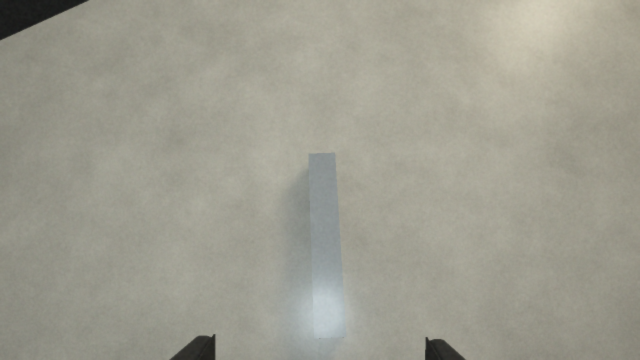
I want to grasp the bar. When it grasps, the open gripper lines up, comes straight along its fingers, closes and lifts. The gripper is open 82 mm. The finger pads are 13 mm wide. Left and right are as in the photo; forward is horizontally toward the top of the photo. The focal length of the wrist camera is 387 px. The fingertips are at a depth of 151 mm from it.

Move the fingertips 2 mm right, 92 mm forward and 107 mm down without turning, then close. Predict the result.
It's held firmly, and lifts cleanly.

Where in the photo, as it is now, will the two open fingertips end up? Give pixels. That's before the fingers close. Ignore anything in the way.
(267, 210) and (378, 212)

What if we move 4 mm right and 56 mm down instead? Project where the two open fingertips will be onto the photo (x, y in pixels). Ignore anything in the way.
(249, 347) and (405, 349)

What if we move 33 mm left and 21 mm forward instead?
(141, 293) and (340, 296)

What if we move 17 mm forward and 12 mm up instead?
(212, 302) and (428, 305)

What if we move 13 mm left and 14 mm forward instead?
(187, 312) and (389, 315)

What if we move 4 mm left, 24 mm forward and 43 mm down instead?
(232, 297) and (391, 299)
